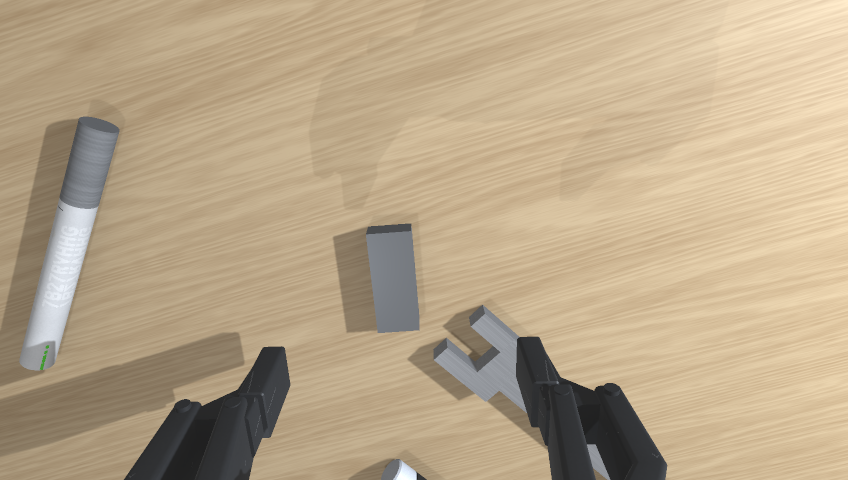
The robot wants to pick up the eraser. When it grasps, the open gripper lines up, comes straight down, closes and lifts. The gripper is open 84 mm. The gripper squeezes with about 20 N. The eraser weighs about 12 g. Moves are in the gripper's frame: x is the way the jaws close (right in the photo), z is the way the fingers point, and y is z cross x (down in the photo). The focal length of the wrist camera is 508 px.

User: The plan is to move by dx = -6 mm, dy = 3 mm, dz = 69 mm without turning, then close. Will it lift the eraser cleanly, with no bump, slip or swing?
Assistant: No.

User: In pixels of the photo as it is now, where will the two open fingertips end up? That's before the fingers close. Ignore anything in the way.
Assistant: (310, 292) and (479, 285)
